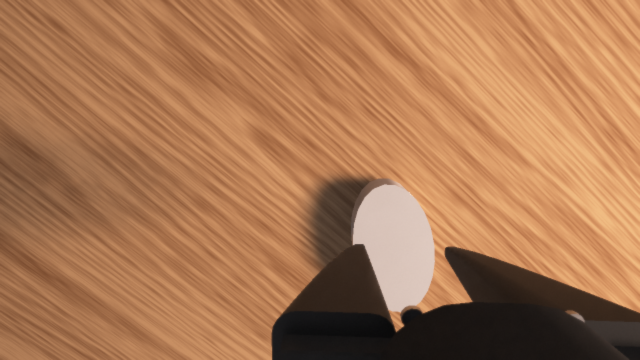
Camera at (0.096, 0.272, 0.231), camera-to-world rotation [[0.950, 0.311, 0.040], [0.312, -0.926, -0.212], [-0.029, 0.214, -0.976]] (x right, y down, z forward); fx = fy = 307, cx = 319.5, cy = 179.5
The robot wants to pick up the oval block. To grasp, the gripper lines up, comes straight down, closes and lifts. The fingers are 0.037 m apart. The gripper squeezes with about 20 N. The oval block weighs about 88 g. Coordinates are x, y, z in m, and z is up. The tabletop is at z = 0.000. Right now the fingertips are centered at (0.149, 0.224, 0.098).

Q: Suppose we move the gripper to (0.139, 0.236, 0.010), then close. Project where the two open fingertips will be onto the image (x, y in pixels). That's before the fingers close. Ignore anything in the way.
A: (343, 179) and (394, 180)

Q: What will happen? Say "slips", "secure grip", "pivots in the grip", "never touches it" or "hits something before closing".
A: hits something before closing
